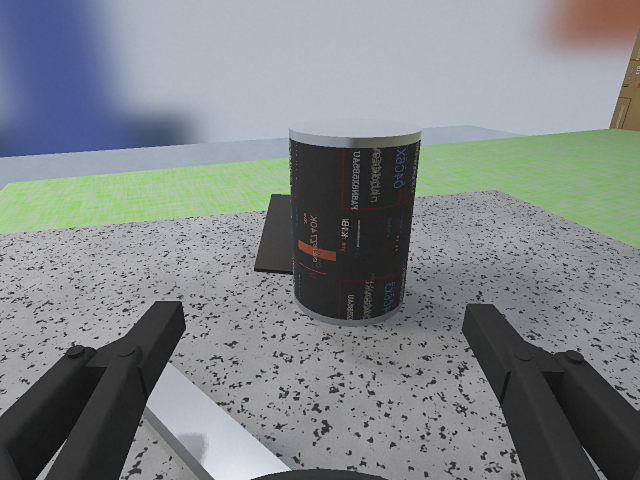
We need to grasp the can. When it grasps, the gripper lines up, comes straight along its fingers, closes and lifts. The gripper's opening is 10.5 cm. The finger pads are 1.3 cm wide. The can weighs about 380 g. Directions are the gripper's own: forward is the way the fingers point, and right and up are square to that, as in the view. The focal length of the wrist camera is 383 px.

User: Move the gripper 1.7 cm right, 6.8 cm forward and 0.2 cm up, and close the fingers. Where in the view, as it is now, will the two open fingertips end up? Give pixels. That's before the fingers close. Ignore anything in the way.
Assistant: (257, 236) and (454, 238)

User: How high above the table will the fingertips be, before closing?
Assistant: 5.7 cm

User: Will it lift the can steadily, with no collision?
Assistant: No.

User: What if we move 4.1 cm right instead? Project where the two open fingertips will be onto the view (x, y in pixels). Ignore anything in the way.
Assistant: (292, 316) and (573, 319)

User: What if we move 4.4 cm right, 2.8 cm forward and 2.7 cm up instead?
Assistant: (304, 221) and (559, 223)

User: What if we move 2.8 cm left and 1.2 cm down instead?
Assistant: (117, 339) and (387, 342)

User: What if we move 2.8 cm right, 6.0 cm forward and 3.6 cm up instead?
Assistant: (273, 179) and (493, 180)
